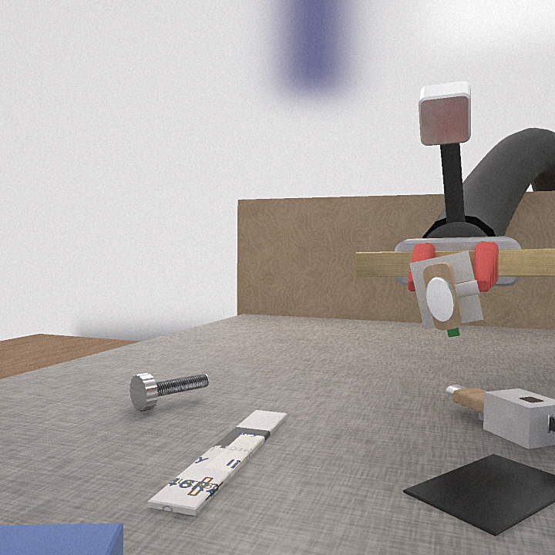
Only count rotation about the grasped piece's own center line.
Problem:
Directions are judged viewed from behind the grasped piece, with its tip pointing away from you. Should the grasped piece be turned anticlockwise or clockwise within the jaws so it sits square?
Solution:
anticlockwise
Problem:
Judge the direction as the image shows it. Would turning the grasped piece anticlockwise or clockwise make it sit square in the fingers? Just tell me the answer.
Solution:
clockwise
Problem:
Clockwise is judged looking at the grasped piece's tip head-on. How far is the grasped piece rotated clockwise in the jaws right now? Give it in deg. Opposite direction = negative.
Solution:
-11.9
